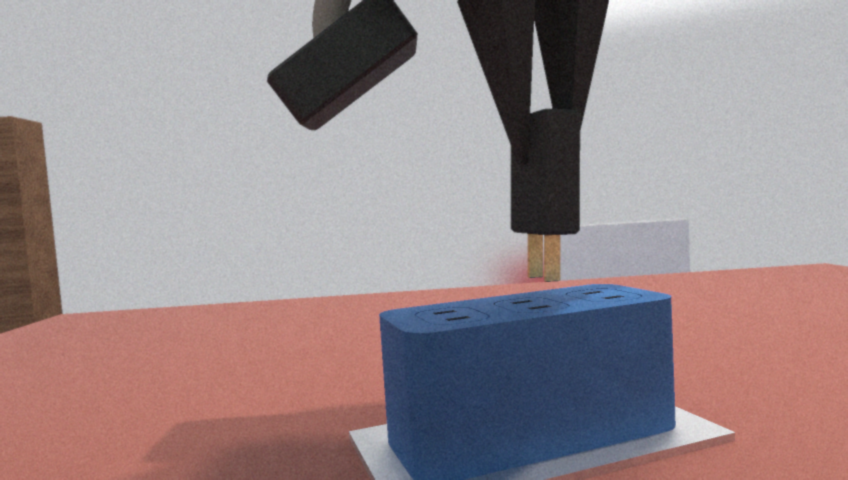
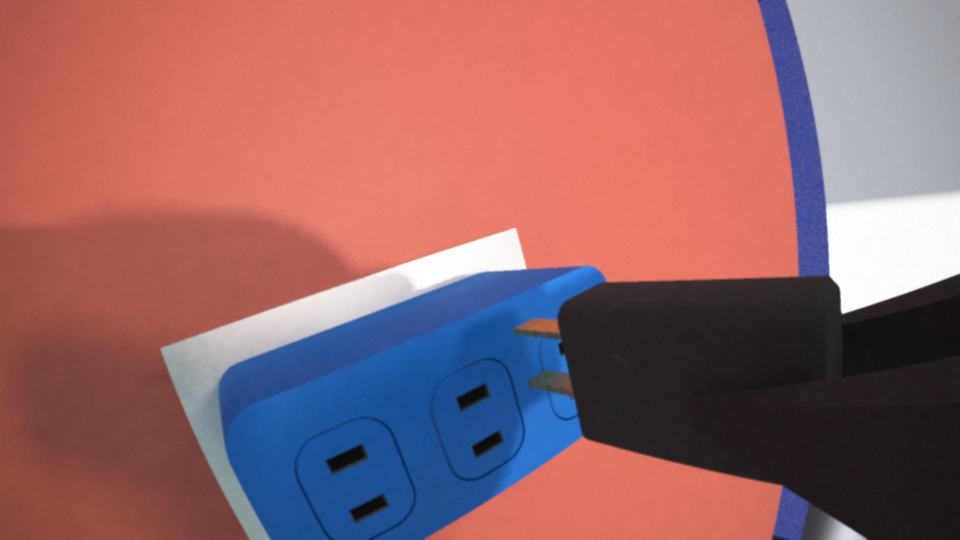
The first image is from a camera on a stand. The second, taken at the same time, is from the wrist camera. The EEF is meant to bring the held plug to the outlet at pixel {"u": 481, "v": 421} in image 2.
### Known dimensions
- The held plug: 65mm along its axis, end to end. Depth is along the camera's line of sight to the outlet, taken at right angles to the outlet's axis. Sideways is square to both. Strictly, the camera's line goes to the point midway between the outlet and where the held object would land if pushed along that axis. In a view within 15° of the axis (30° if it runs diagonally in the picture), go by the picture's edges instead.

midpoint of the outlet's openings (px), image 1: [530, 304]
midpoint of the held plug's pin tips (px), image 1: [543, 279]
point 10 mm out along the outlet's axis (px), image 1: [529, 277]
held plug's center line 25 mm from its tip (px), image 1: [543, 216]
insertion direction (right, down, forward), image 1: [0.06, 1.00, 0.07]
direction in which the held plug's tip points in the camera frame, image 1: [0.01, 1.00, 0.06]
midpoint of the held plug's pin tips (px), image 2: [529, 352]
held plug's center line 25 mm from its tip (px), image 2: [620, 364]
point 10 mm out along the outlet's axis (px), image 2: [507, 432]
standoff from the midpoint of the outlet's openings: 6.5 mm
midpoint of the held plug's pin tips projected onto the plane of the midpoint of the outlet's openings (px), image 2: [512, 349]
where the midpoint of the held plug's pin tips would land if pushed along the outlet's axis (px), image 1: [544, 295]

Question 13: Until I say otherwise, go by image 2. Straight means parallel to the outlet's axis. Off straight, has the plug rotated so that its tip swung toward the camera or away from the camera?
Toward the camera

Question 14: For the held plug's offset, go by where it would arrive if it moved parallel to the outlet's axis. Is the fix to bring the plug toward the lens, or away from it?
Toward the lens, 2.6 mm.

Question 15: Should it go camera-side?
Yes.

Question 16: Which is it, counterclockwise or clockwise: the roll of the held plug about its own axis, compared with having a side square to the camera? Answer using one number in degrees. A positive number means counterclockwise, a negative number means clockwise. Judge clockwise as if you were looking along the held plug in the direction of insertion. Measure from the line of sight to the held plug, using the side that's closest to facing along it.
30

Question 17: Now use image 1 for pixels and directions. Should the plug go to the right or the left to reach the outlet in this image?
The left
